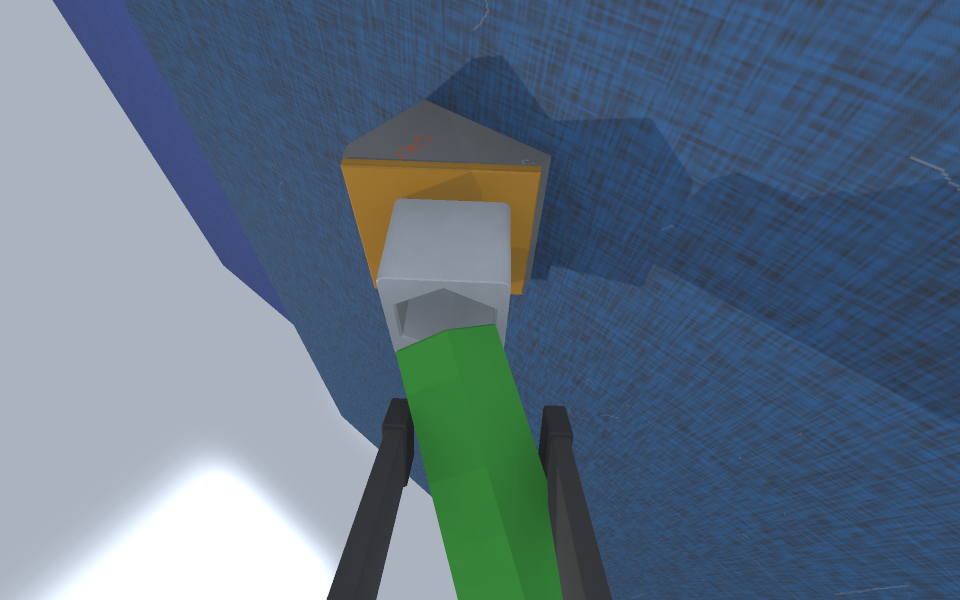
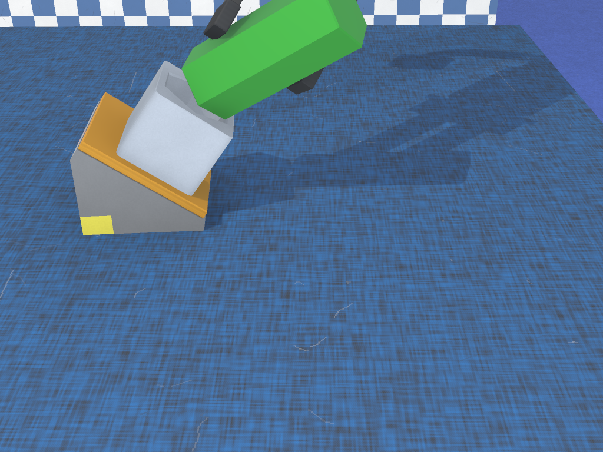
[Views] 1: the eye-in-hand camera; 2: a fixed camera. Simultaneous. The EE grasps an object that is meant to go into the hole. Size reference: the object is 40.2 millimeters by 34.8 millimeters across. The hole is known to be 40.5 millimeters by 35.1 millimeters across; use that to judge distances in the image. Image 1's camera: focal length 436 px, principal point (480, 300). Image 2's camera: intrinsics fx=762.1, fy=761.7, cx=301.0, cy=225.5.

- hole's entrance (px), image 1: (446, 324)
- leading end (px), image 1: (446, 343)
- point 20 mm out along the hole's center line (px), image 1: (441, 372)
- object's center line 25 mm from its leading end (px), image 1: (466, 412)
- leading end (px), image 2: (208, 84)
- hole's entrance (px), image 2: (197, 97)
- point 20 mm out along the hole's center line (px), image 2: (218, 66)
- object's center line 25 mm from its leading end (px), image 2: (244, 63)
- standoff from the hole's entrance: 8.8 mm
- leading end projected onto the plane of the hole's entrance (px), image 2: (199, 98)
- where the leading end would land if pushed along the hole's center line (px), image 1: (448, 323)
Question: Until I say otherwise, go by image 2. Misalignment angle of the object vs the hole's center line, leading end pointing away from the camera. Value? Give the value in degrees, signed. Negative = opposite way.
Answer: 17
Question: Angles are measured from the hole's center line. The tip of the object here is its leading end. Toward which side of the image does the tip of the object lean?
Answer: Left
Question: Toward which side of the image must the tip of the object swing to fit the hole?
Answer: Right
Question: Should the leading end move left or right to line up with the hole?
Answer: left
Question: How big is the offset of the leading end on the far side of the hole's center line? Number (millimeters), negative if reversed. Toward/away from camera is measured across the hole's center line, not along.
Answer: 0.8
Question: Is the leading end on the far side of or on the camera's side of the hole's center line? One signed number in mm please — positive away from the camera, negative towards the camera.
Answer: 0.8
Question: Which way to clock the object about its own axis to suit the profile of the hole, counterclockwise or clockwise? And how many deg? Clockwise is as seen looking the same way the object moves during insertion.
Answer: 1° counterclockwise
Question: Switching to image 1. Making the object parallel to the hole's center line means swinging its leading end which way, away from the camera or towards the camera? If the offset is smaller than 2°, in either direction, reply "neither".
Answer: away
